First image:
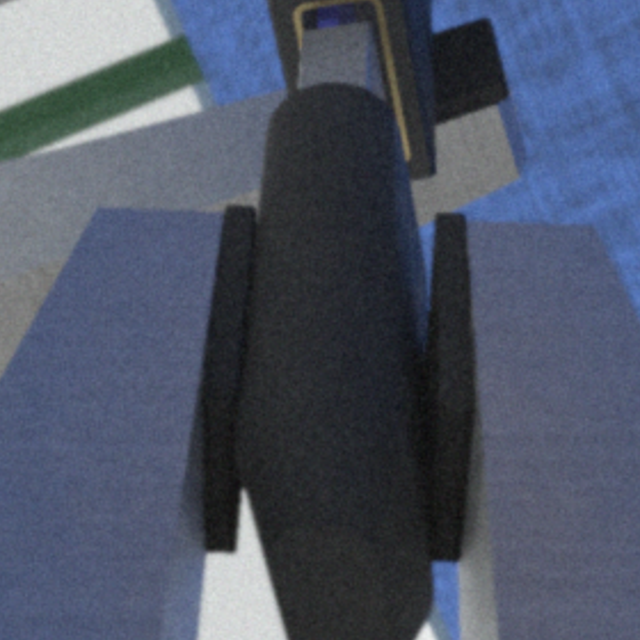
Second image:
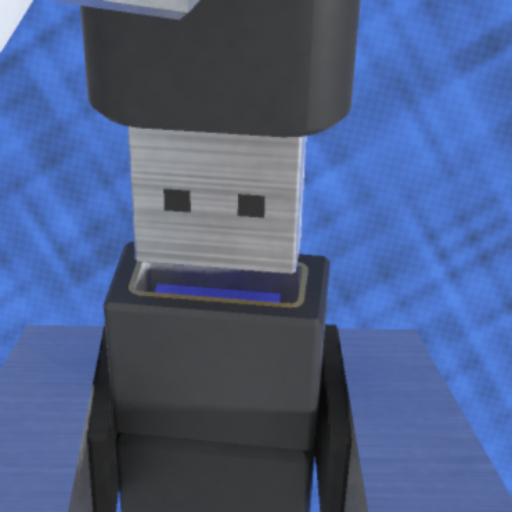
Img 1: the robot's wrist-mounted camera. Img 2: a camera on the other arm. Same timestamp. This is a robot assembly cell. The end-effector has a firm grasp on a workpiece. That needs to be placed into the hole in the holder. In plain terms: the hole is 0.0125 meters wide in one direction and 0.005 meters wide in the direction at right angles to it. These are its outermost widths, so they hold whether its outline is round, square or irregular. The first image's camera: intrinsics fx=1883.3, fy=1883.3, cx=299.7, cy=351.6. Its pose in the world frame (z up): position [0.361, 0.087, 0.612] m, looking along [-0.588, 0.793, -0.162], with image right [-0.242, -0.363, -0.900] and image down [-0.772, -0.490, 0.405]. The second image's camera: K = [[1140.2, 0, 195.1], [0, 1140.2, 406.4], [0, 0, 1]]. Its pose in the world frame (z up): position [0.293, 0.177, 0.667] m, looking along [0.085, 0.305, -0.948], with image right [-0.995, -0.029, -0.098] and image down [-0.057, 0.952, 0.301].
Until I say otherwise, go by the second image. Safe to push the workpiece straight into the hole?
Yes. It's lined up and straight, so guide it straight in.
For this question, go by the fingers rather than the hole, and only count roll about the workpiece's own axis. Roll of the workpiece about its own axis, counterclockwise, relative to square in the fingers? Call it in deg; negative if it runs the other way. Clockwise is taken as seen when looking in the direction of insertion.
12
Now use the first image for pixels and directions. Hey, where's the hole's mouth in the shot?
(353, 87)
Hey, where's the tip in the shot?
(352, 104)
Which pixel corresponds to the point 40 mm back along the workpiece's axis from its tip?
(337, 519)
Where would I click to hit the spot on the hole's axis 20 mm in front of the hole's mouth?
(346, 258)
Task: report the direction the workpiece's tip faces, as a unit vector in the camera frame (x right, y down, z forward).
[0.04, -0.61, 0.79]
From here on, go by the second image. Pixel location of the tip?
(218, 252)
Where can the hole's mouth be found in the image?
(219, 278)
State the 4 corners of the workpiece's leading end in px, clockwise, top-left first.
(145, 230), (300, 242), (295, 276), (134, 263)
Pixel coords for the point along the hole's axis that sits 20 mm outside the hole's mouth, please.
(218, 27)
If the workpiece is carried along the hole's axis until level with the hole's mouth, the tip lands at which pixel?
(218, 278)
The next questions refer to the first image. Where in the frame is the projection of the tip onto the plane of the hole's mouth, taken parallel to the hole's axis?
(352, 86)
